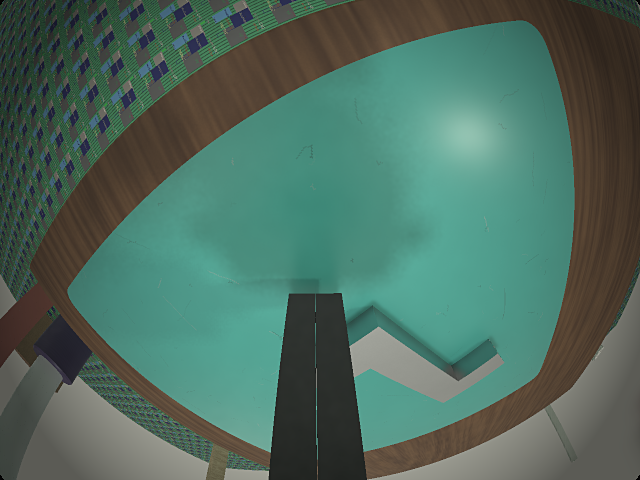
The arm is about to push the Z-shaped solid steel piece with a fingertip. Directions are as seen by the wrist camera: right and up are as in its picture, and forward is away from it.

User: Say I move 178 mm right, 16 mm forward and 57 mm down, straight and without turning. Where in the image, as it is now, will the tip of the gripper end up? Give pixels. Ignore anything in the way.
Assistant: [535, 348]

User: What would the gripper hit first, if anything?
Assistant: The Z-shaped solid steel piece

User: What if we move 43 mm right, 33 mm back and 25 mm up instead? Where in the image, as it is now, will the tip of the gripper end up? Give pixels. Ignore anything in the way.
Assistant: [431, 257]

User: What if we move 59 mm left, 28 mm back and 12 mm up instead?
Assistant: [171, 286]

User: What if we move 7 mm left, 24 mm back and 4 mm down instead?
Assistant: [296, 330]
